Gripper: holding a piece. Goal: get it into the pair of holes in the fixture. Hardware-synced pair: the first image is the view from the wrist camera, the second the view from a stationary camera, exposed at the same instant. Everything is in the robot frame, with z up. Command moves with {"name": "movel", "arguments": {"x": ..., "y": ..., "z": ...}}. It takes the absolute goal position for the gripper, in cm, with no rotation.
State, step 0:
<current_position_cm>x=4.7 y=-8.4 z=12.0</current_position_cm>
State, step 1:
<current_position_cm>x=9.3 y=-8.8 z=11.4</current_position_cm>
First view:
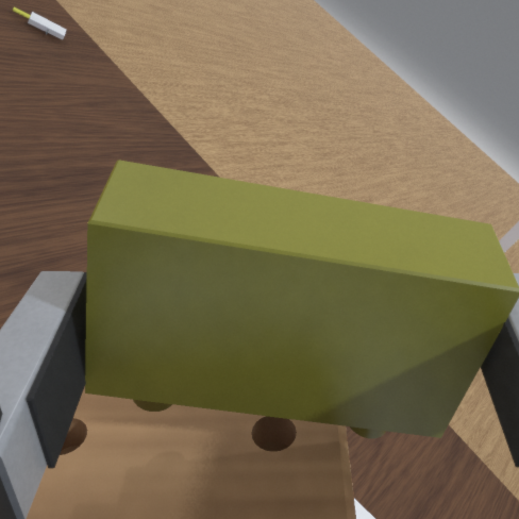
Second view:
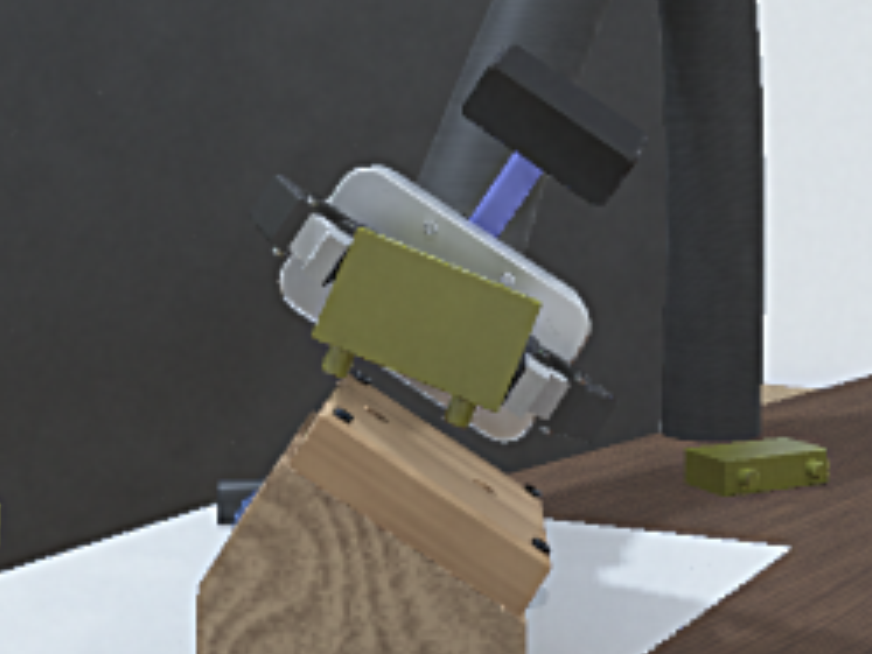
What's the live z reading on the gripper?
11.4
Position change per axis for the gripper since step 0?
x=4.6 y=-0.4 z=-0.6
